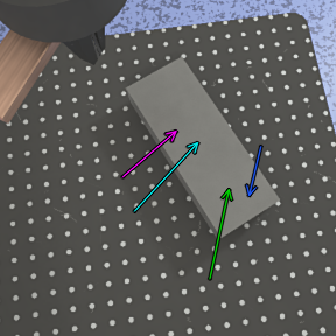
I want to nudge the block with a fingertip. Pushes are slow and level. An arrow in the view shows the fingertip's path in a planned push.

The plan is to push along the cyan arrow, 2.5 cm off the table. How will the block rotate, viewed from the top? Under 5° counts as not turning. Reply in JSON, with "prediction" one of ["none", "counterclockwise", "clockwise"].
{"prediction": "none"}
